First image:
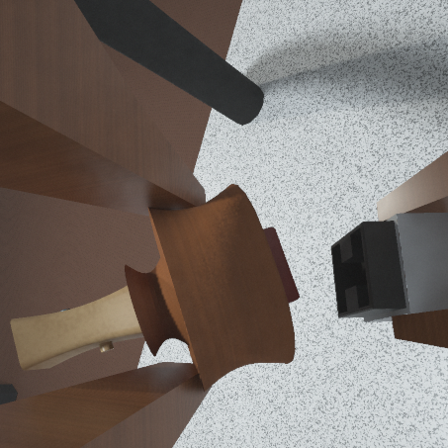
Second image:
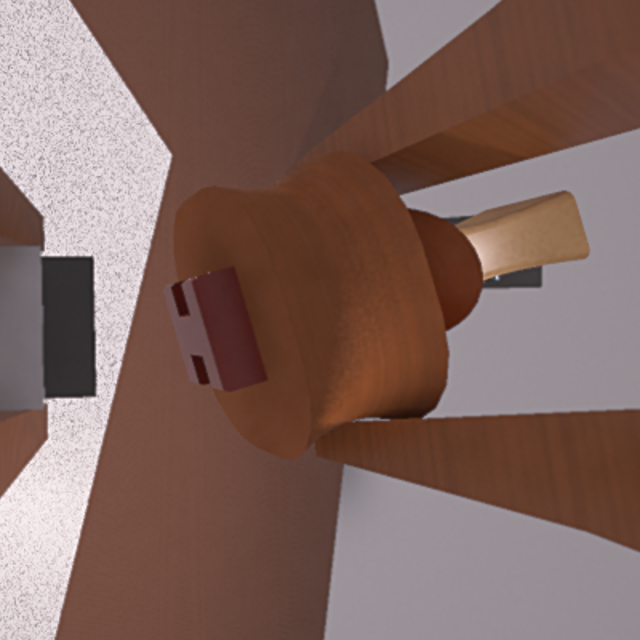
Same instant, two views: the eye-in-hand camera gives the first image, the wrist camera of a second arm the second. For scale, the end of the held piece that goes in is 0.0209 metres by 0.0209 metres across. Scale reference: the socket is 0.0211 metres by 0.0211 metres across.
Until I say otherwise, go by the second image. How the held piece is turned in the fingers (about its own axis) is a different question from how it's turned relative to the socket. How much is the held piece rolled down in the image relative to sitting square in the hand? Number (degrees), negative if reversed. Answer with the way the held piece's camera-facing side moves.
10
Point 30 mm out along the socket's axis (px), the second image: [244, 323]
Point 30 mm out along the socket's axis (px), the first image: [246, 276]
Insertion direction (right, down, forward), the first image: [1.00, -0.03, 0.07]

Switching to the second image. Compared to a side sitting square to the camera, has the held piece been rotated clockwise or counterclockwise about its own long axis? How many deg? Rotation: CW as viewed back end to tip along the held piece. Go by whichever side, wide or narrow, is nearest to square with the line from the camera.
5° counterclockwise
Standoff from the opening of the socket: 20 mm

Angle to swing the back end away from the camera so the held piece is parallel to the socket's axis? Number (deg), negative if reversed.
0
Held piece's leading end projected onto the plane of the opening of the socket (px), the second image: [85, 338]
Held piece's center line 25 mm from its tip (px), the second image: [312, 298]

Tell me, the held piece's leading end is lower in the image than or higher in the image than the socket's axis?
Lower
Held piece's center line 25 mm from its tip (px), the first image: [197, 294]
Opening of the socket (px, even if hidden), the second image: [86, 326]

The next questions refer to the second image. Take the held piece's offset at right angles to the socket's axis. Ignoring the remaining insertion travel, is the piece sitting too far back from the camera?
Yes.
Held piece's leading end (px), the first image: [278, 269]
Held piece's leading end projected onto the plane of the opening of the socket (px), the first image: [345, 267]
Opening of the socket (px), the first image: [348, 273]

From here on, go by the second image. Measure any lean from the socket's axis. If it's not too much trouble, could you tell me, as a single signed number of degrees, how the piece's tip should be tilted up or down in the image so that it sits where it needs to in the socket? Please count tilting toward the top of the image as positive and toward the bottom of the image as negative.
+15°

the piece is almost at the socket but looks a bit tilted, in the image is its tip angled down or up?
its tip is angled down.

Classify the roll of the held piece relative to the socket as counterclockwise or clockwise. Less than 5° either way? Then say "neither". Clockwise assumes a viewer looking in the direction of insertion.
neither
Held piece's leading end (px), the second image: [190, 335]
